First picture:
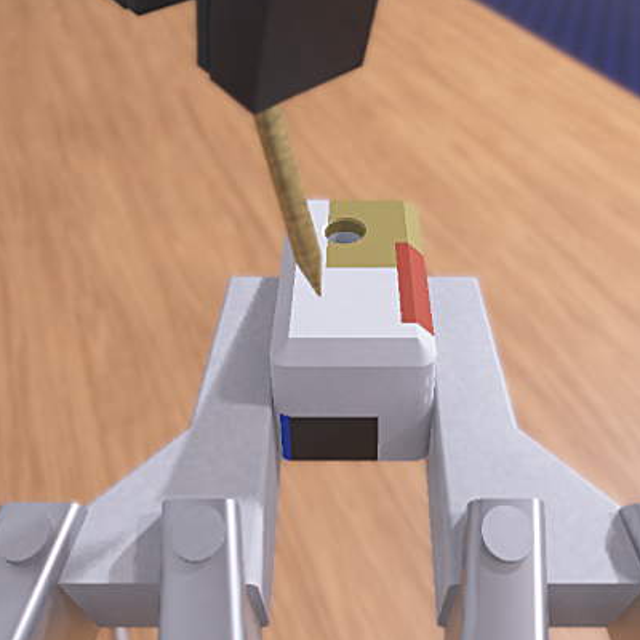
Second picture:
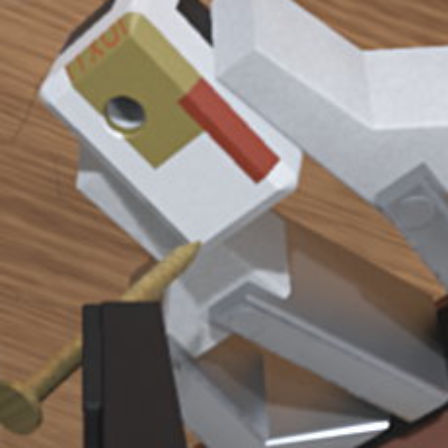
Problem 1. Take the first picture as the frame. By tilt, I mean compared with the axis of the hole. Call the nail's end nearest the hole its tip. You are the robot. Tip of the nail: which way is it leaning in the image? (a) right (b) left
a
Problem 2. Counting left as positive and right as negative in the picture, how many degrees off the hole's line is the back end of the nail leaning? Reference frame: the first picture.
14°
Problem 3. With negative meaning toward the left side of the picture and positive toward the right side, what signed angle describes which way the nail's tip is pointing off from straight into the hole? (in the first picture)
+14°
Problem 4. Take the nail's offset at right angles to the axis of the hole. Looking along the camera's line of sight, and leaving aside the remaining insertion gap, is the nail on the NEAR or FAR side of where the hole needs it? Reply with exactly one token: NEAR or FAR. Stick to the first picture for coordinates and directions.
NEAR
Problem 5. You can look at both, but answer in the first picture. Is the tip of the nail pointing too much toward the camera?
Yes
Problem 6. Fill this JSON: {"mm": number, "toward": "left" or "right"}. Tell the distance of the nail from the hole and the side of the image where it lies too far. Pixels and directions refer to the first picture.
{"mm": 2.7, "toward": "left"}
